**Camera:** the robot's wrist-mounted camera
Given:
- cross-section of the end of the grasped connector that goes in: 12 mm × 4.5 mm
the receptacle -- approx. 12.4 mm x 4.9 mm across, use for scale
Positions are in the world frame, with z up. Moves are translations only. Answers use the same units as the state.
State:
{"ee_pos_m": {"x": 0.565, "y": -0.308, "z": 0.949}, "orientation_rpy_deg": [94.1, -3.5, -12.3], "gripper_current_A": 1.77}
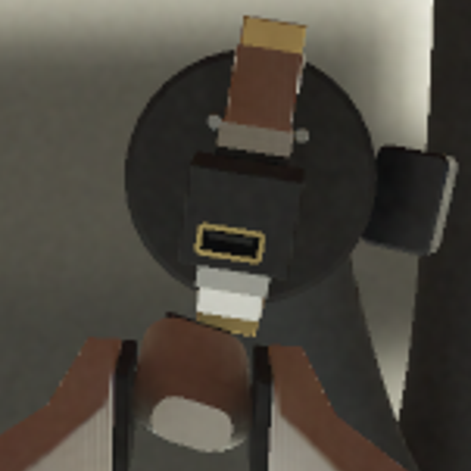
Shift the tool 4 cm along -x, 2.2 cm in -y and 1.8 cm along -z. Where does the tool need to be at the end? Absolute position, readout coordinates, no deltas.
{"x": 0.525, "y": -0.330, "z": 0.931}
